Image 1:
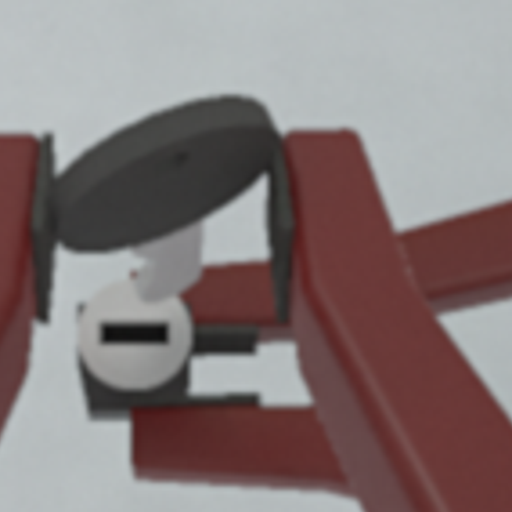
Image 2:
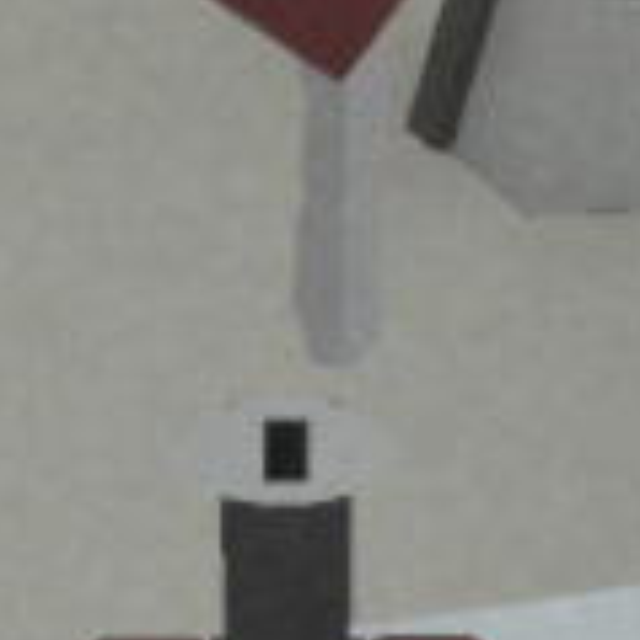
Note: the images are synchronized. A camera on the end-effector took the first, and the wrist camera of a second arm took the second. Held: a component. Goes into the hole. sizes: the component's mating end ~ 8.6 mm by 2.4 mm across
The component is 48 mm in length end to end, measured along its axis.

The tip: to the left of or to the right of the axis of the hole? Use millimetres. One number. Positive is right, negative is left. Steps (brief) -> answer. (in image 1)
Tip at (164, 289), hole at (134, 333)
Gap along the axis ≈ 8.5 mm
Pushed straight in, it lands at (164, 310)
Its miss has a component of 30.9 px right
Scale that way ≈ 7.79 px/mm
Offset = 30.9 / 7.79 = 4.0 mm
=> 4.0
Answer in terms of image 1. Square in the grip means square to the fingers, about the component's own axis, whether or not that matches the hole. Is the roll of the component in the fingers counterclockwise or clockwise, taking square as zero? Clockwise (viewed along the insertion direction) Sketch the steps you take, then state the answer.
Across its tip, its midline runs from (154, 293) to (173, 285)
Square in the fingers, that would run from (153, 289) to (174, 289)
So it's rolled about 23° counterclockwise
=> counterclockwise
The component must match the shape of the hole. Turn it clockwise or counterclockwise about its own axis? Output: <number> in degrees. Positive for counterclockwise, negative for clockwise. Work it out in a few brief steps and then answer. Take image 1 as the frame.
Across its tip, its midline runs from (154, 293) to (173, 285)
Matched to the hole, that would run from (153, 289) to (174, 289)
So it's rolled about 23° counterclockwise
=> -23
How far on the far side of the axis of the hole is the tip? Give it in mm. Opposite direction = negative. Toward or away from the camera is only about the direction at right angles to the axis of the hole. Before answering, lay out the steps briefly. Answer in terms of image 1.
Image 1: tip at (164, 289), hole at (134, 333)
Image 2: tip at (333, 357), hole at (286, 450)
Let g be the gap along the axis, d the offset away from image 1's camera, and s the offset to the right in image 1
s ≈ 4.0 mm
In image 1 it looks 5.0 mm out along the axis: 0.28 g + 0.96 d - 0.03 s = 5.0
In image 2 it looks 5.8 mm out along the axis: 0.88 g + 0.01 d - 0.47 s = 5.8
Solving: g = 8.7 mm, d = 2.8 mm
=> 2.8
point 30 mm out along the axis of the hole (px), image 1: (128, 254)
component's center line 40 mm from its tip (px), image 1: (163, 162)
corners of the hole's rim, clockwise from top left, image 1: (98, 322), (170, 321), (170, 344), (98, 344)
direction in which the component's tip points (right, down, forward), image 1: [0.03, 0.36, 0.93]
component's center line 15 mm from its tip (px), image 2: (334, 122)
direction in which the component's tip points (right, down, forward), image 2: [0.01, 0.82, 0.58]
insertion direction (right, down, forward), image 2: [0.01, 0.82, 0.58]
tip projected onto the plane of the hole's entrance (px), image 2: (332, 478)
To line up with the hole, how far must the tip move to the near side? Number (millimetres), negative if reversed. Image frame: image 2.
-3.8
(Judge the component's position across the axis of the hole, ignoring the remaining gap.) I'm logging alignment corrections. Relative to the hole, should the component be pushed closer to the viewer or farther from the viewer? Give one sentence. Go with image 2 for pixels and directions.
It should be pushed farther from the viewer.
